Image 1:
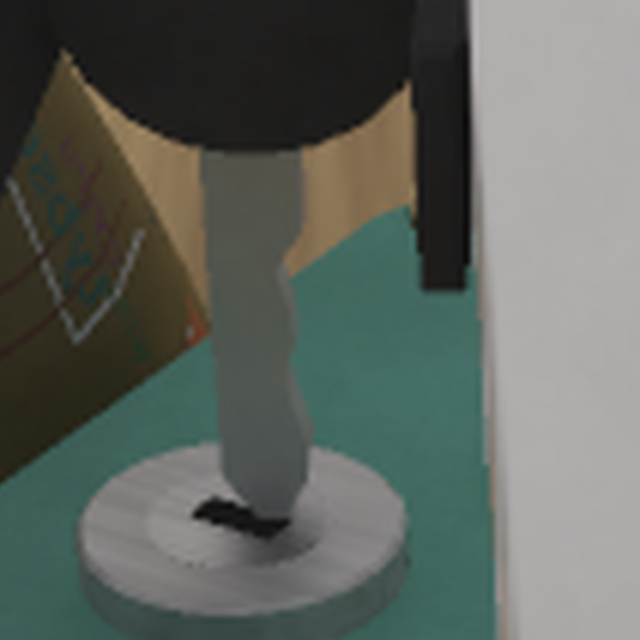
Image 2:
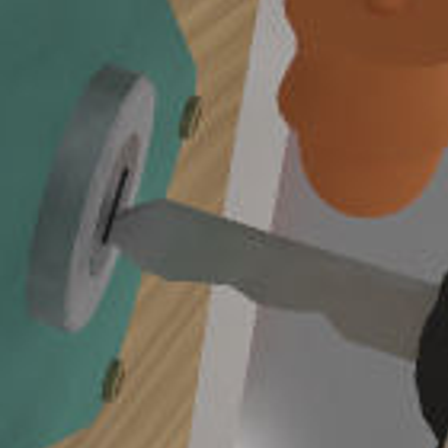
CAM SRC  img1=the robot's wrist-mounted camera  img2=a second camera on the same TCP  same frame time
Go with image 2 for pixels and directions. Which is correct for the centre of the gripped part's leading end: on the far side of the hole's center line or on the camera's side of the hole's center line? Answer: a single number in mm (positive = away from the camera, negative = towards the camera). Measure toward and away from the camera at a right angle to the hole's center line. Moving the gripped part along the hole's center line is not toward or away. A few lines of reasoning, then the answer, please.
Image 2: leading end at [115, 224], hole at [114, 205]
Image 1: leading end at [274, 507], hole at [240, 518]
Let g be the gap along the axis, d the offset away from image 2's camera, and s the offset downward in image 2
s ≈ 1.4 mm
In image 2 it looks 0.5 mm out along the axis: 0.99 g + 0.16 d = 0.5
In image 1 it looks 2.2 mm across the axis (right is positive): 0.56 d + 0.83 s = 2.2
Solving: g = 0.2 mm, d = 1.9 mm
So: 1.9
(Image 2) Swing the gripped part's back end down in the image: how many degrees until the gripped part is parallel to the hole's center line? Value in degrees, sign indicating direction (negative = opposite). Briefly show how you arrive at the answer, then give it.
Leading end at [115, 224]
20 mm back along its center line: [351, 301]
If it were straight, that would be at [352, 295]
The difference has a component of 5.6 px down in the image
At about 12.44 px/mm, that's 5.6 / 12.44 = 0.5 mm
Its back end leans asin(0.5 / 20) = 1° that way, so its leading end points up in the image
So: -1
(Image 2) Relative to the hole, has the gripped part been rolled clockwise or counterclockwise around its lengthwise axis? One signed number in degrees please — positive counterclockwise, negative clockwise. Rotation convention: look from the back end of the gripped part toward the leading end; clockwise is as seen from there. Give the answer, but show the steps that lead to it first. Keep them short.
Across its leading end, its midline runs from [113, 234] to [117, 214]
Matched to the hole, that would run from [112, 235] to [119, 214]
So it's rolled about 26° counterclockwise
So: 26
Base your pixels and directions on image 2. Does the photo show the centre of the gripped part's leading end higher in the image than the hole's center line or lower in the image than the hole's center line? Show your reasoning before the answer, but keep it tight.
Leading end at [115, 224], hole at [114, 205]
Gap along the axis ≈ 0.2 mm
Pushed straight in, it lands at [113, 223]
Its miss has a component of 17.5 px down in the image
Scale that way ≈ 12.49 px/mm
Offset = 17.5 / 12.49 = 1.4 mm
So: lower
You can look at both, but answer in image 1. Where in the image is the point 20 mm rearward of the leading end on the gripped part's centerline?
[256, 232]
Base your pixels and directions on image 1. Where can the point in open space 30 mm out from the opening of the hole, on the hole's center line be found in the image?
[211, 83]
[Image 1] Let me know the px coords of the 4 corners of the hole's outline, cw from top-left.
[187, 516], [212, 496], [294, 520], [269, 541]
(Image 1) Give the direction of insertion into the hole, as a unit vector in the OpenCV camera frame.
[0.00, 0.96, 0.28]
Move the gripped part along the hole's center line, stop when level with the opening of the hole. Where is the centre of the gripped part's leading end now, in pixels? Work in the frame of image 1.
[274, 509]
